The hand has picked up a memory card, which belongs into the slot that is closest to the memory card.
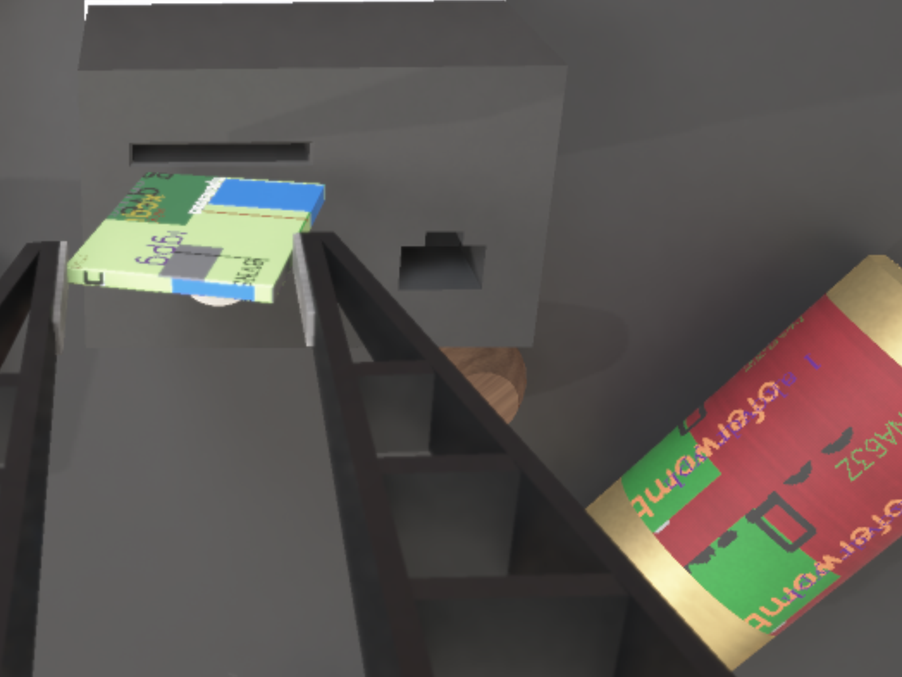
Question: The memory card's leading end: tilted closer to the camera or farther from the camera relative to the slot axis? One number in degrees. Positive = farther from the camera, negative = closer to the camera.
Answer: 4

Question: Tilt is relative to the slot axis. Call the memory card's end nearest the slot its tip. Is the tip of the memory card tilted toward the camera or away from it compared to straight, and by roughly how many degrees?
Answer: Away from the camera, 4°

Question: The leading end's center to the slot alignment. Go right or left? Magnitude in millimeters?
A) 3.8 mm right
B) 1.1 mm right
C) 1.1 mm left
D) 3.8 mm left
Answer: C

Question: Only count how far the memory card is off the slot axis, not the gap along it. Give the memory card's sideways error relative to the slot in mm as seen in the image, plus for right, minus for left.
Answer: +1.1 mm

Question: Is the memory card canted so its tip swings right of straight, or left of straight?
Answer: Right

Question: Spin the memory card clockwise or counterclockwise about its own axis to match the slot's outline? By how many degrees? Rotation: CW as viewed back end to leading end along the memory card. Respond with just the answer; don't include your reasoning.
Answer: clockwise, 2°

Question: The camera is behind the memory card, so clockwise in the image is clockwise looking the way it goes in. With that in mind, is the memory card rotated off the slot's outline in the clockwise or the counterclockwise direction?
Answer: It's rotated off in the counterclockwise direction.

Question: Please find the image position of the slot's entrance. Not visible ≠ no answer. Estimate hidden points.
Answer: (221, 154)

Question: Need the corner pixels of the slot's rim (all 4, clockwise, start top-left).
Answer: (132, 145), (310, 144), (309, 162), (132, 163)

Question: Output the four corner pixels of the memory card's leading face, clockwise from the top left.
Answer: (146, 171), (325, 183), (325, 198), (147, 186)

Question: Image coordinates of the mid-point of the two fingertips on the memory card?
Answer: (180, 253)

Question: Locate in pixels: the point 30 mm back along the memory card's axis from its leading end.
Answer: (171, 277)

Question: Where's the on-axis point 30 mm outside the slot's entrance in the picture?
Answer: (234, 245)

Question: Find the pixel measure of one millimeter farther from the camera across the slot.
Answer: 6.7

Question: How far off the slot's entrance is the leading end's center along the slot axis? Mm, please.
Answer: 11.0 mm

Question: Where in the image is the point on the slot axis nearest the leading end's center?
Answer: (225, 184)

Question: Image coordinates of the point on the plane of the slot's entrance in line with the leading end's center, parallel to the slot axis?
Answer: (229, 155)
